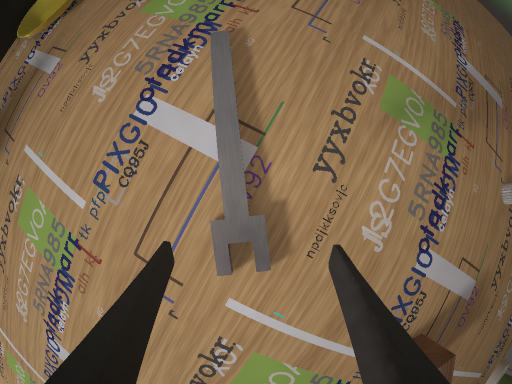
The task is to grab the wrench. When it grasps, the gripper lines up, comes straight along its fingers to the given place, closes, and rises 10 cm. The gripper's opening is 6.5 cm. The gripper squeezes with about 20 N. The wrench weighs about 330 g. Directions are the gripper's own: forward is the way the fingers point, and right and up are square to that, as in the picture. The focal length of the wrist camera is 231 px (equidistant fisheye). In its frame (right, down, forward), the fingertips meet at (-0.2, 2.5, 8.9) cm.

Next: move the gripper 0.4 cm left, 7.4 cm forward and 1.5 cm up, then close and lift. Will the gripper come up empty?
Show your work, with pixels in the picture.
Open fingertips: (199, 163) and (297, 165)
Their height above the table: 2.3 cm
Way in: clear.
Between the pads: nothing. They close 1.1 cm short of it.
Answer: Yes.
